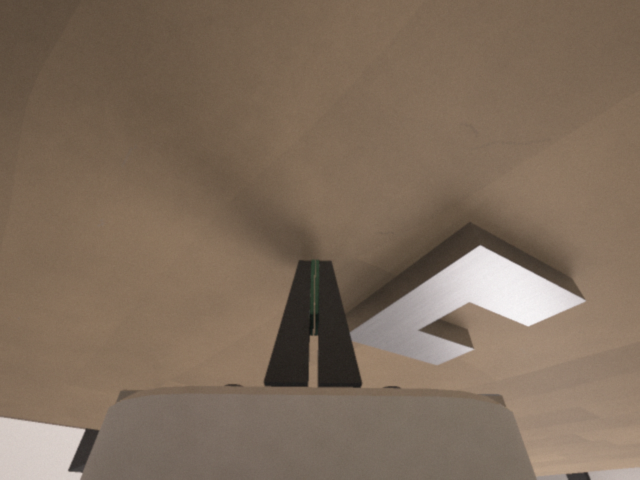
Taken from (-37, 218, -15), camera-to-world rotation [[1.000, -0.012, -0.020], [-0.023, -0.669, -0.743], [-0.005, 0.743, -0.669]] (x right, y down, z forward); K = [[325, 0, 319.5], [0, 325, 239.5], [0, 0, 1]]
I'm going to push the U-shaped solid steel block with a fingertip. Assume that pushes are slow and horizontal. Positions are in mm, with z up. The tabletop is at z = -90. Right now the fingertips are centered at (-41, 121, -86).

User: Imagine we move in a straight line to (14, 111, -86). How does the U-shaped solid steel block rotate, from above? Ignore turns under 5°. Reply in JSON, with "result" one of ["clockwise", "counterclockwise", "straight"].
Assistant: {"result": "clockwise"}

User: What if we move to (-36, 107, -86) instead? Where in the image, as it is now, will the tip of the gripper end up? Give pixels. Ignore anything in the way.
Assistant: (328, 294)

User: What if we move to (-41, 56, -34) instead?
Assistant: (318, 471)

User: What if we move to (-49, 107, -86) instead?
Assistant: (295, 294)
